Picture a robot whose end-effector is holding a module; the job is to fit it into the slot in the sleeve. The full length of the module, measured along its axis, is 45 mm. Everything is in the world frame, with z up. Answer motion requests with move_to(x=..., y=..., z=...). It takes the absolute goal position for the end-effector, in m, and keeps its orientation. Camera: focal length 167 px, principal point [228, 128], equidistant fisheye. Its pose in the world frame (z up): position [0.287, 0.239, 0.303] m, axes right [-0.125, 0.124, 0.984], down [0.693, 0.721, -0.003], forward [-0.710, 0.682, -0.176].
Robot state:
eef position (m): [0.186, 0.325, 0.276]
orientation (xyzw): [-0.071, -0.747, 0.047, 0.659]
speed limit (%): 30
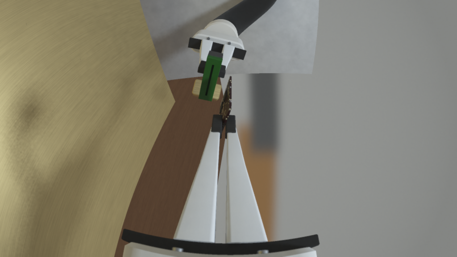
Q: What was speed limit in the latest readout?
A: 30%
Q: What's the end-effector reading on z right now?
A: 0.276 m
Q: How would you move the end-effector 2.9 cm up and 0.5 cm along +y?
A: move_to(x=0.186, y=0.330, z=0.305)
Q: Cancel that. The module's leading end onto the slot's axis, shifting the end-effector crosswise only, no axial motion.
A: move_to(x=0.188, y=0.317, z=0.260)
